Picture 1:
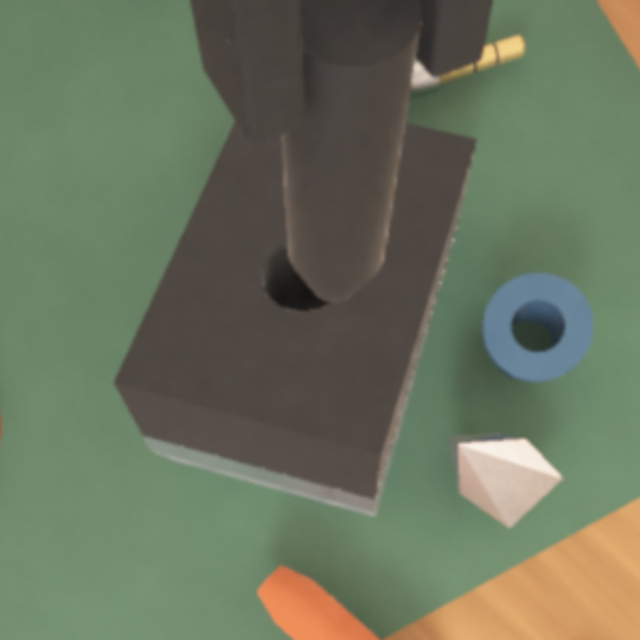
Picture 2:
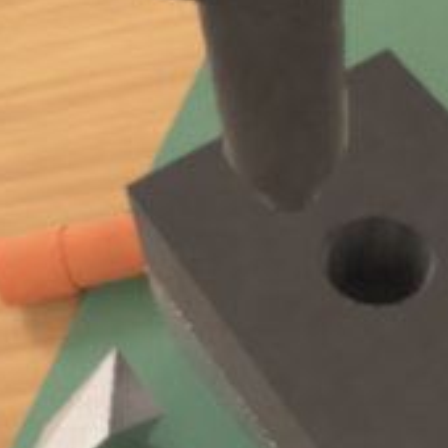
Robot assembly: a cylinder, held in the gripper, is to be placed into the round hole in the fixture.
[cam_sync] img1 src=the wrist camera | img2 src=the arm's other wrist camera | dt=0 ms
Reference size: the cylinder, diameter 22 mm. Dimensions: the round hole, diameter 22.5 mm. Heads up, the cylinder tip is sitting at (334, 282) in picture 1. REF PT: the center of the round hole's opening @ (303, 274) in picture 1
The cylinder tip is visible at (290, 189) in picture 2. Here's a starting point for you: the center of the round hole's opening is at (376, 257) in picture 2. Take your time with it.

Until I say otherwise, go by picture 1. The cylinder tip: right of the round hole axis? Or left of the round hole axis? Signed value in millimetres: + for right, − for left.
8

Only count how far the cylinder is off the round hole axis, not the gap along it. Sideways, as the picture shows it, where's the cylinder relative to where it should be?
Too far right

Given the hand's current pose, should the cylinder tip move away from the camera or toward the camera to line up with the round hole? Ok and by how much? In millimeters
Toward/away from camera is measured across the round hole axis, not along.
away, 16 mm

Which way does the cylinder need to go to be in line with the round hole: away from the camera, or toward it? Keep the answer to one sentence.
It needs to go away from the camera.

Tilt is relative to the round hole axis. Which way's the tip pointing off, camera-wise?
Away from the camera.

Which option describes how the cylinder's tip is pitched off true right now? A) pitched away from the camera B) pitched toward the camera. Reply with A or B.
A
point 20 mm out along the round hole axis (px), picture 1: (299, 220)
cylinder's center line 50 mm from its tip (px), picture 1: (343, 111)
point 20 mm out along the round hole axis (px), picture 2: (385, 195)
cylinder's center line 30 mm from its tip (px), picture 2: (277, 66)
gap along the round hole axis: 17 mm
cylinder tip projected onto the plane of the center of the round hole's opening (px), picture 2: (291, 243)
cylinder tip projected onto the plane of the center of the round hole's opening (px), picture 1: (334, 325)

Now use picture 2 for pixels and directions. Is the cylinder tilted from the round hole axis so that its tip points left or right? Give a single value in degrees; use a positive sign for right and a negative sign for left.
4
